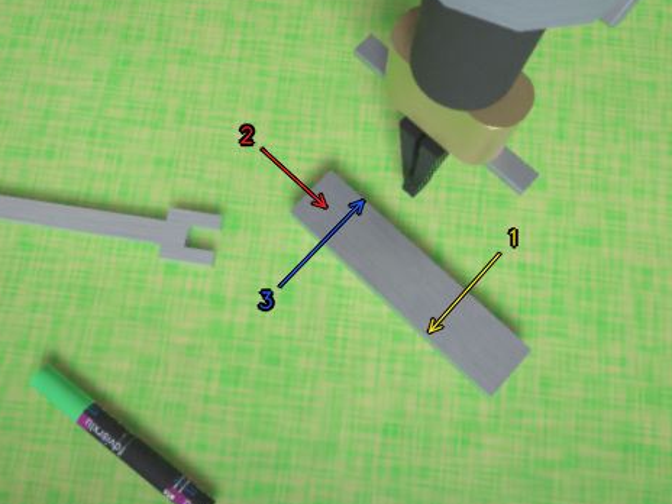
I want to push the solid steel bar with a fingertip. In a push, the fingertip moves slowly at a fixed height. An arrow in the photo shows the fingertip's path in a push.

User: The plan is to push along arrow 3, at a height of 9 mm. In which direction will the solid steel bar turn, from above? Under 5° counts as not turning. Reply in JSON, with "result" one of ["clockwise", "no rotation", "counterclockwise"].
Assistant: {"result": "clockwise"}
